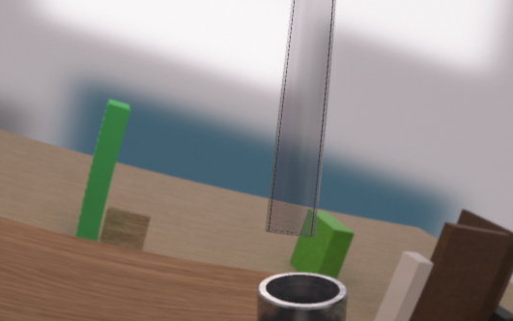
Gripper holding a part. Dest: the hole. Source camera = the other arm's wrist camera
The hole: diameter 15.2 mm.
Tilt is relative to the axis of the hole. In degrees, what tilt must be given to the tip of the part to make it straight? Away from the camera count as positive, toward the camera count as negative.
+13°
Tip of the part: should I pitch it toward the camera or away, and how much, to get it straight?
Away, 13°
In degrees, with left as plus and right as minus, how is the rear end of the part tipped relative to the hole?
-4°
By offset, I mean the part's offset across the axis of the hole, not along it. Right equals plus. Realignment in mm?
3 mm
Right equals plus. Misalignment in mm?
-3 mm
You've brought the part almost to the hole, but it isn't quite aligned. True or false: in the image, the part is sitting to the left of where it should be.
True
